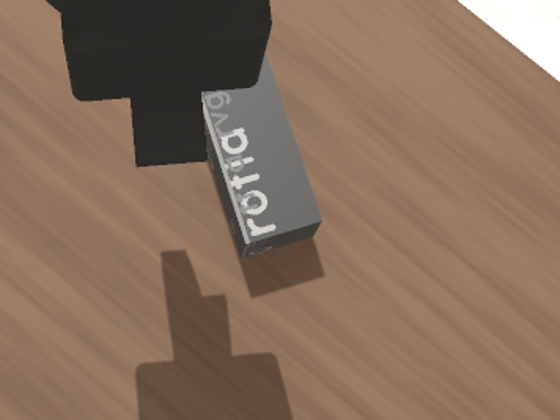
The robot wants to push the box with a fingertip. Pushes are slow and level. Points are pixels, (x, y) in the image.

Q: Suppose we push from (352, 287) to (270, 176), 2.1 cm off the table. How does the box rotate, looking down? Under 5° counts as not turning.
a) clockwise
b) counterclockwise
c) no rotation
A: c
